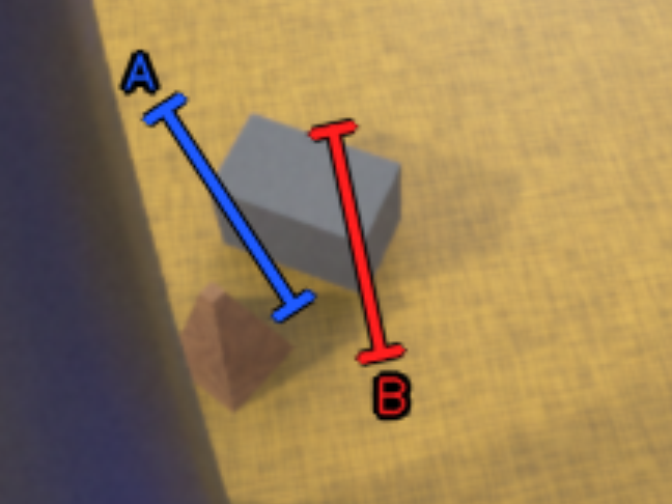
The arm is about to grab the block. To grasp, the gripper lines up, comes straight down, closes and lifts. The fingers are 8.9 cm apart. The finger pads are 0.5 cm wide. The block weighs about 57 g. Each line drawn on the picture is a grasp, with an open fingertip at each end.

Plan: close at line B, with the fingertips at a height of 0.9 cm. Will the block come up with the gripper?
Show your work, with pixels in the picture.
Open fingertips: [333, 130] and [380, 354]
Way in: clear.
The fingers overlap it by 2.8 cm from their tips.
Width at the pads: 3.9 cm
Once gripped, the pads press on it about 15° from head-on.
Weight: about 57 g
Center of mass: [308, 205], 1.6 cm horizontally from the middle of where it's gripped
The pads can hold that.
Answer: Yes
